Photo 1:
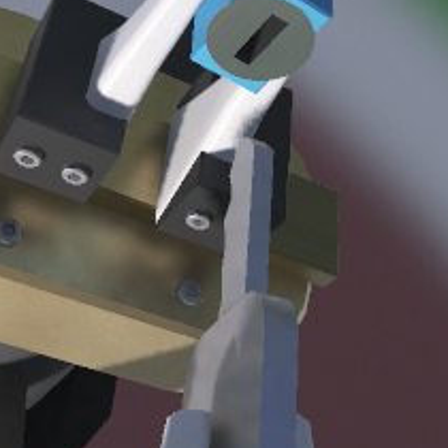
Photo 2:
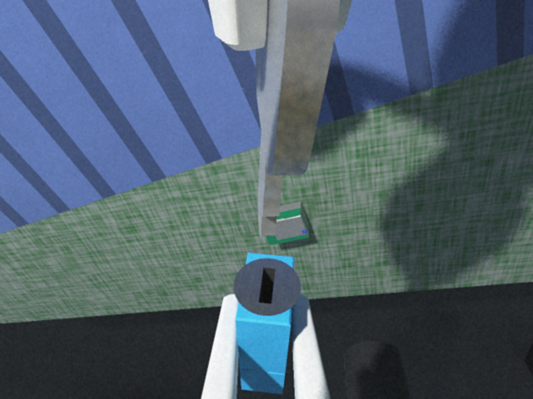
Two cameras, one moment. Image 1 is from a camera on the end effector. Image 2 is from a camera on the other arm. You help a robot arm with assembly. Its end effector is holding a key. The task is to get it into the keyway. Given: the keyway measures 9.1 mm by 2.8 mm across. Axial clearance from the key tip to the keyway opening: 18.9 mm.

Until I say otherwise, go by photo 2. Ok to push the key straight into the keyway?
Not yet. Swing the key's rear end 2 degrees left and 9 degrees away from the camera, pivoting on its tip. Roll it 12 degrees clockwise, as seen from its rear end. Move the key 1.3 mm away from the camera. Then slide it straight in.
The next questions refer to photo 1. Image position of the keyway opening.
(260, 40)
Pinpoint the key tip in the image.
(250, 145)
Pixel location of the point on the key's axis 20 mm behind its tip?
(240, 296)
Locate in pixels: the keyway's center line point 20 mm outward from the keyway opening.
(259, 147)
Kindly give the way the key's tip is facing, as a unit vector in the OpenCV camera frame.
[0.07, -0.83, 0.56]
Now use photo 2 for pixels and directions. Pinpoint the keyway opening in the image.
(267, 284)
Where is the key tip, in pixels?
(265, 230)
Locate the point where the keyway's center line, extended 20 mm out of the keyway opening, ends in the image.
(268, 220)
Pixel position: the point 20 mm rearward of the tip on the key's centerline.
(273, 145)
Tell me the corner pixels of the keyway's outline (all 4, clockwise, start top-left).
(263, 267), (275, 268), (271, 304), (258, 302)
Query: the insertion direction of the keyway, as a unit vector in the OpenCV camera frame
[-0.01, 0.76, 0.65]
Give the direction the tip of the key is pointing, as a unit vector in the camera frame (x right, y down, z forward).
[-0.05, 0.65, 0.76]
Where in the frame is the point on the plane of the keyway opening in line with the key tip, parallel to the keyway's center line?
(264, 290)
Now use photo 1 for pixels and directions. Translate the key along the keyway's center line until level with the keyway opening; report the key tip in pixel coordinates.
(252, 45)
